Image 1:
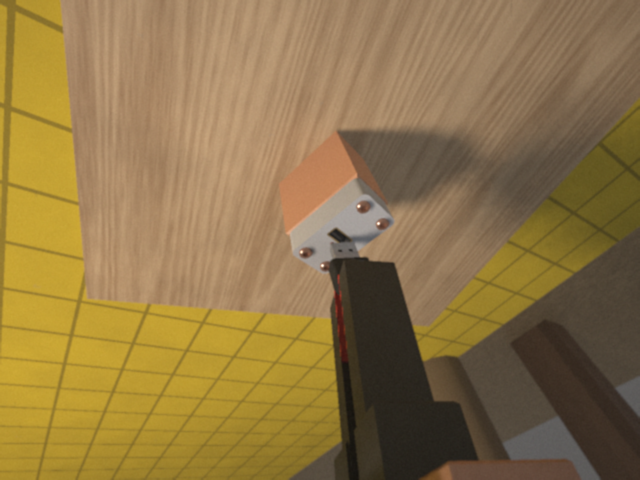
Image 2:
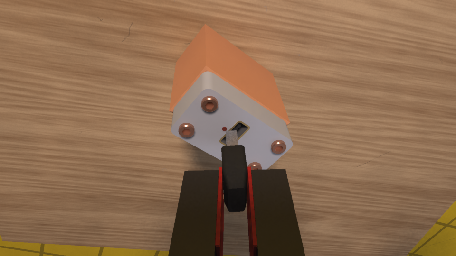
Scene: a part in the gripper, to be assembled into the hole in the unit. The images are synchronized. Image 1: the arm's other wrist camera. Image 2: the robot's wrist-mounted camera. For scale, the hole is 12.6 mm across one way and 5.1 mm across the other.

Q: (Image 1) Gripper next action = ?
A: Roll the part 40° clockwise, as seen from its rear end. Shift the part 0.5 mm right and 1.5 mm closer to the camera. Then slide it straight in.
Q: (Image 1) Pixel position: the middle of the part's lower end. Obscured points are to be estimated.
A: [341, 245]
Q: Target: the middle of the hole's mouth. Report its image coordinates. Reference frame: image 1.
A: [340, 237]
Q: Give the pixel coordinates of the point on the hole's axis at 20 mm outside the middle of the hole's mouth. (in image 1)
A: [349, 266]
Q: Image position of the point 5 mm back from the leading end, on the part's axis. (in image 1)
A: [344, 252]
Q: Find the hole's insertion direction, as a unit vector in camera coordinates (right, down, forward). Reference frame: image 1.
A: [-0.16, -0.64, 0.75]
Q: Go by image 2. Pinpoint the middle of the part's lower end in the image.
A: [231, 141]
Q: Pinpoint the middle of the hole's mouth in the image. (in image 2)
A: [234, 134]
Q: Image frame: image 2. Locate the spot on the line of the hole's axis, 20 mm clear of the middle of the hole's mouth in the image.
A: [238, 167]
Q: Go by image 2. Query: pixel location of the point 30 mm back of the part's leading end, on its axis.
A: [236, 199]
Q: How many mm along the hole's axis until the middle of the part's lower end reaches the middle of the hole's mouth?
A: 4.4 mm
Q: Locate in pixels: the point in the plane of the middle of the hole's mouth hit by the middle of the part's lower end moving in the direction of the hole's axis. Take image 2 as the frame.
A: [230, 135]
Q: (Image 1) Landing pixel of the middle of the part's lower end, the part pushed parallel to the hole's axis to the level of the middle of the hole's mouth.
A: [339, 239]
